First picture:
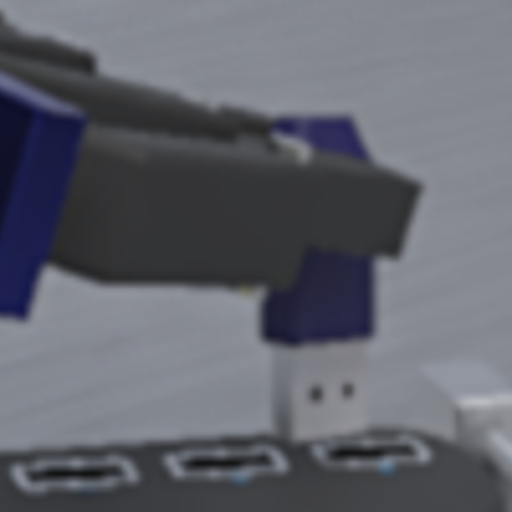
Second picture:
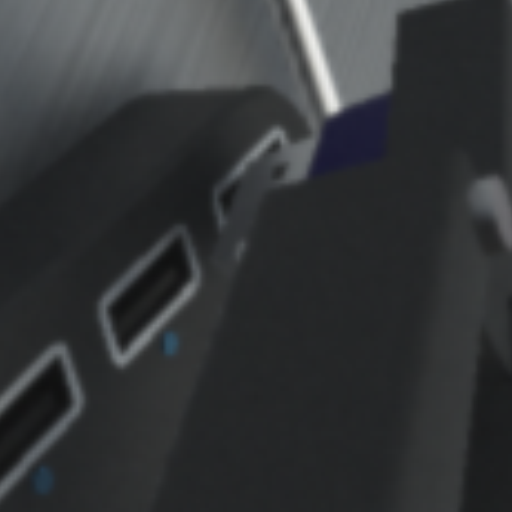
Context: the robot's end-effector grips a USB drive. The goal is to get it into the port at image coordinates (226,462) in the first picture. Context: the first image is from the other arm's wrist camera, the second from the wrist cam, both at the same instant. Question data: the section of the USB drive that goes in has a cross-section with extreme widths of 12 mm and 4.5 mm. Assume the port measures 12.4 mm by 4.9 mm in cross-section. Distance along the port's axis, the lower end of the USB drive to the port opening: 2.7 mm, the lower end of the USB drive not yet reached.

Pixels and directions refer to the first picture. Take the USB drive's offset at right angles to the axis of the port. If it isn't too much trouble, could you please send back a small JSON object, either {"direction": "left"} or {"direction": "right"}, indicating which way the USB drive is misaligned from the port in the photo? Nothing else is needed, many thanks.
{"direction": "right"}

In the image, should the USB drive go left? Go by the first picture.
Yes

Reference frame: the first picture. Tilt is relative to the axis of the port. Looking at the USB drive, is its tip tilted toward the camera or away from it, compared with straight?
toward

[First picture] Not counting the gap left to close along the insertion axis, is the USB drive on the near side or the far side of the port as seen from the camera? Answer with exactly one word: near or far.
far

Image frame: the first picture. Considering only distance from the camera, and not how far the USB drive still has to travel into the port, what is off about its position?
It is too far from the camera

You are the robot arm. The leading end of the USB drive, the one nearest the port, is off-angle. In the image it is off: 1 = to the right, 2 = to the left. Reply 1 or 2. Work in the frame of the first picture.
1

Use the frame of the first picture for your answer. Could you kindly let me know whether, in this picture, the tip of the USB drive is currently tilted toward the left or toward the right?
The tip is tilted toward the right.

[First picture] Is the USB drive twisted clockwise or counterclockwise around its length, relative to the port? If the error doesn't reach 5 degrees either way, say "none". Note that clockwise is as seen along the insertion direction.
Counterclockwise
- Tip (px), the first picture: [320, 436]
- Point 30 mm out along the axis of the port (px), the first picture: [241, 230]
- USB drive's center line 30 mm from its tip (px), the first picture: [315, 193]
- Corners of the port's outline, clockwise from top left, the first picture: [172, 458], [268, 451], [280, 467], [183, 474]
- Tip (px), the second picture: [242, 223]
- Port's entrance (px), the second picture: [151, 292]
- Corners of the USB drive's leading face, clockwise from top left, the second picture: [245, 160], [274, 188], [239, 290], [208, 261]
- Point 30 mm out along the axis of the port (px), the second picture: [444, 294]
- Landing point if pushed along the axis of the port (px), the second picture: [219, 224]
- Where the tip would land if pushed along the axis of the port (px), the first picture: [318, 456]

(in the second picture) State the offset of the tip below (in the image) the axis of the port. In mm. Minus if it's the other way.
-6.1

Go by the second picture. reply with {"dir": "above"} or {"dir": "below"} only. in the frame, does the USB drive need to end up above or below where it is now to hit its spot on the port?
{"dir": "below"}
